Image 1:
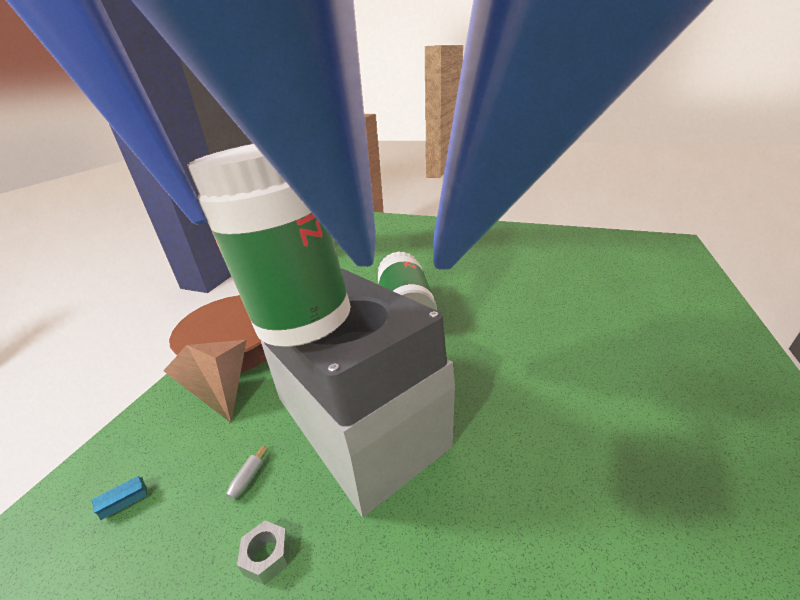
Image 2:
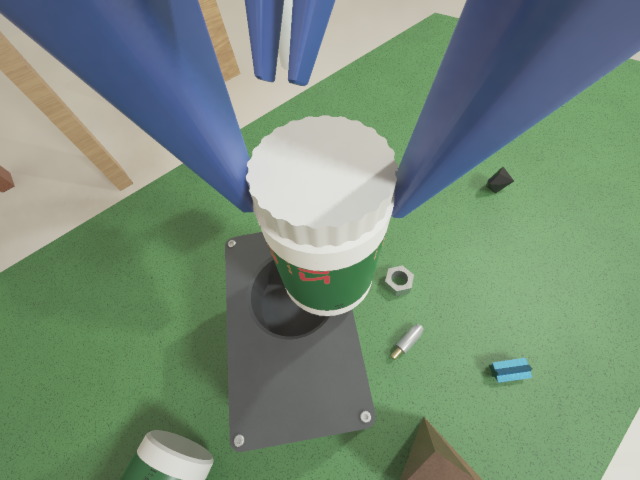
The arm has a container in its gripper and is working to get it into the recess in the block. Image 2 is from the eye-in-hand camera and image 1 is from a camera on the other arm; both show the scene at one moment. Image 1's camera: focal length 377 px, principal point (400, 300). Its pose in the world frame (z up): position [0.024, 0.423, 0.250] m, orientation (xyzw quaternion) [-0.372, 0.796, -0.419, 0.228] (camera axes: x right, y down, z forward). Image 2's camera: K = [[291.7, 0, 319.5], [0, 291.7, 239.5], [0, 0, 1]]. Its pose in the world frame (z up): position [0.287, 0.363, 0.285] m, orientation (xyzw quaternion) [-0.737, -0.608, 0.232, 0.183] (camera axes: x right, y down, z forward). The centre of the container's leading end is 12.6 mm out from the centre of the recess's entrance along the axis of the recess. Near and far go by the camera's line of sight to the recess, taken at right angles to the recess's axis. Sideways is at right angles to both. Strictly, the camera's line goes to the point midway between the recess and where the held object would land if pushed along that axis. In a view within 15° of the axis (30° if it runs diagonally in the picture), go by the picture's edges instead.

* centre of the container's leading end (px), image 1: (304, 318)
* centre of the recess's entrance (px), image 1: (343, 318)
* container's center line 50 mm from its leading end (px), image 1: (277, 239)
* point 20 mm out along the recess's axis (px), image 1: (337, 289)
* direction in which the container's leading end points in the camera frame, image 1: [0.15, 0.84, 0.52]
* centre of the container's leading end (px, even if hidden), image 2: (327, 272)
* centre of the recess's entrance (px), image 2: (291, 291)
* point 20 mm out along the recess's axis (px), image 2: (285, 282)
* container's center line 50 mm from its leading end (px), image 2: (325, 230)
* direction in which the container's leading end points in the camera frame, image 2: [0.05, 0.50, 0.87]
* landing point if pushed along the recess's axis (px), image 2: (328, 279)
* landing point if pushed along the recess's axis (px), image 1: (310, 336)

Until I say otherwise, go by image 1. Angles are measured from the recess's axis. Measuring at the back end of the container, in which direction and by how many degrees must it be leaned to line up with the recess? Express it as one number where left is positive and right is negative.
-2.1°

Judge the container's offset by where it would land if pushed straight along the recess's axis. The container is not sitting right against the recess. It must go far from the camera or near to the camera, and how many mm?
Far from the camera, by 12.3 mm.

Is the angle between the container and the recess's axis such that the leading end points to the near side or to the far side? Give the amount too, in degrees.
far side, 4.5°

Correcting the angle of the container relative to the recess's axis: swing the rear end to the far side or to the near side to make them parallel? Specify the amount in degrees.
far side, 4.5°

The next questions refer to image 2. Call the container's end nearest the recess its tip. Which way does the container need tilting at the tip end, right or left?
Right
